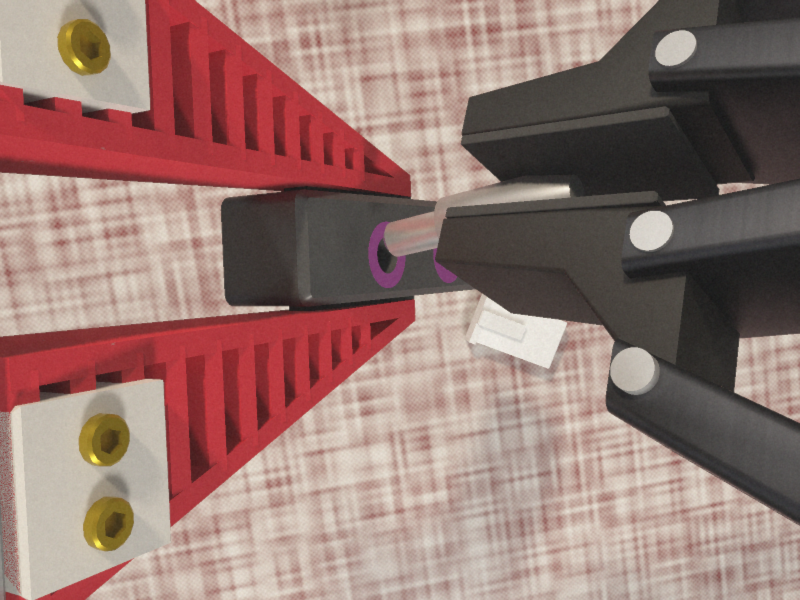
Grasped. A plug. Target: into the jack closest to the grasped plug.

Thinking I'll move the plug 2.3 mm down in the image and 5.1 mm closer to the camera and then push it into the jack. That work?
Not yet. That move goes the wrong way. Swing the plug's tail end 9 degrees down in the image, pivoting on its tip. Move the plug 2.3 mm down in the image and 5.1 mm farther from the camera. Then guide it straight in.
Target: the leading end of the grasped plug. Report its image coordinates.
[390, 240]
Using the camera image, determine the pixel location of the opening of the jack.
[387, 254]
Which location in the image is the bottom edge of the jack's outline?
[388, 273]
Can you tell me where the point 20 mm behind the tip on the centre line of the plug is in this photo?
[503, 213]
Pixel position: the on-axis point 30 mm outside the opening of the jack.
[559, 247]
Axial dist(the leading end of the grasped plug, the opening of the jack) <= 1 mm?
No
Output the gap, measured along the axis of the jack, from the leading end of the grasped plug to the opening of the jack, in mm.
4.1
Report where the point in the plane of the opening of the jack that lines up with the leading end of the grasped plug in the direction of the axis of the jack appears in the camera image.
[369, 241]
